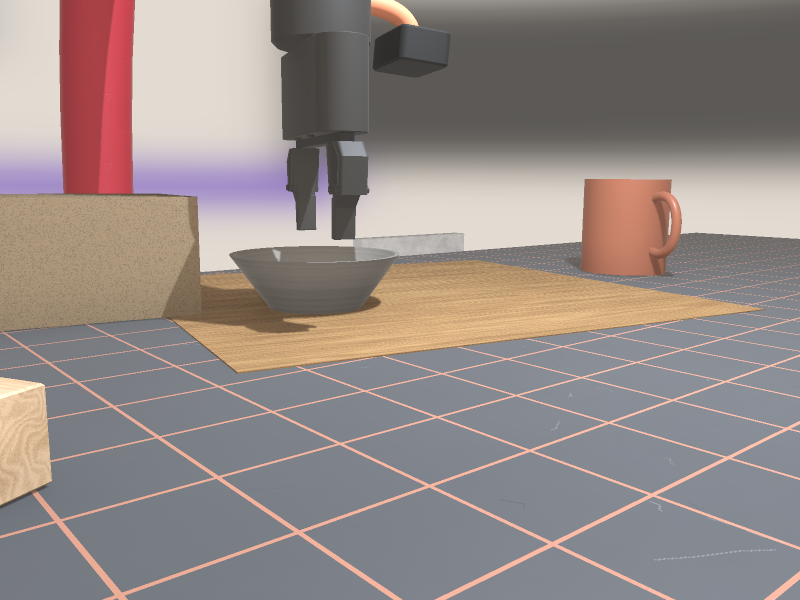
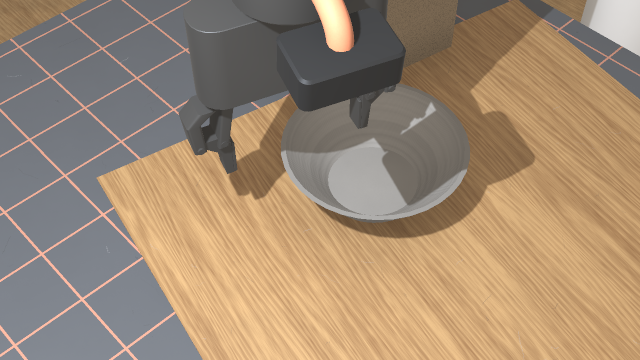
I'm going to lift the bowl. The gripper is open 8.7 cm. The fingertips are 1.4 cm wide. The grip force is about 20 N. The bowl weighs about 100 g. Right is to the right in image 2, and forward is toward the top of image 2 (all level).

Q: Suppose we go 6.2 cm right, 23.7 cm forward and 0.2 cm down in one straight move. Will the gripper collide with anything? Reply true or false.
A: true
